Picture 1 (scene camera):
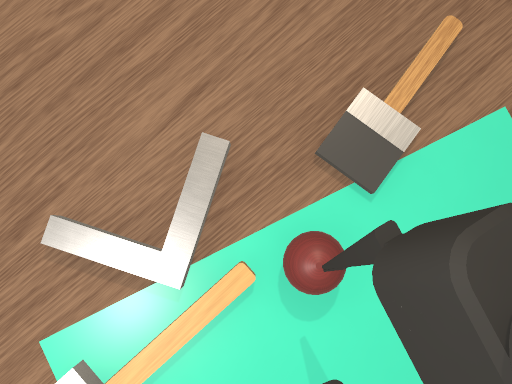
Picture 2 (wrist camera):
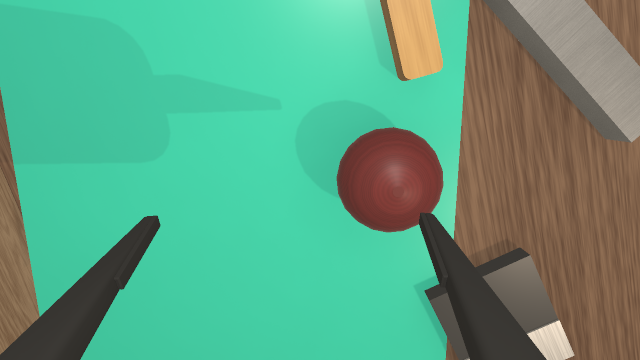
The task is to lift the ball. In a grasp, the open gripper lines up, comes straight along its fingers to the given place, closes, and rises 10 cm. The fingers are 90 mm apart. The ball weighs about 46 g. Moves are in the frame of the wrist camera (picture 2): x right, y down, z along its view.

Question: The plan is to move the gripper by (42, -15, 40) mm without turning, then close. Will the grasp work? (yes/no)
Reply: no

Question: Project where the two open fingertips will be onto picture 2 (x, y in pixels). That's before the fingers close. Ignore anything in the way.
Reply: (289, 178) and (488, 175)

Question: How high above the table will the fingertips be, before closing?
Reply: 47 mm

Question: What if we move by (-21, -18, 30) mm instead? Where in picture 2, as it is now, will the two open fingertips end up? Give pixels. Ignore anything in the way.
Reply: (139, 169) and (350, 166)

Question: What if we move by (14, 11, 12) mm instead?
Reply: (209, 244) and (447, 242)

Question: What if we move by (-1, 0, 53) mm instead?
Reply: (204, 208) and (389, 206)

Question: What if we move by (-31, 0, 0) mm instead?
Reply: (69, 220) and (327, 217)

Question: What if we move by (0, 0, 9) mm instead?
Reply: (169, 217) and (412, 215)

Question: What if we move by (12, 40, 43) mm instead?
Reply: (225, 297) and (421, 296)

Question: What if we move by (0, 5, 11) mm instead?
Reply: (171, 230) and (411, 227)

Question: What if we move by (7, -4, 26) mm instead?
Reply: (203, 203) and (420, 201)
